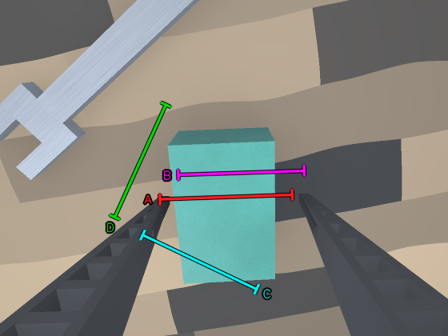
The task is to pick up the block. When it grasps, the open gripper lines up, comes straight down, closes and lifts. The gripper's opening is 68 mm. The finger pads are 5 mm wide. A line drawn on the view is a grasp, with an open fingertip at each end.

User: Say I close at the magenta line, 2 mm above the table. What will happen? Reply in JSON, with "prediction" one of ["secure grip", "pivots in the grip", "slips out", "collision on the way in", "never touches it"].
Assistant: {"prediction": "secure grip"}
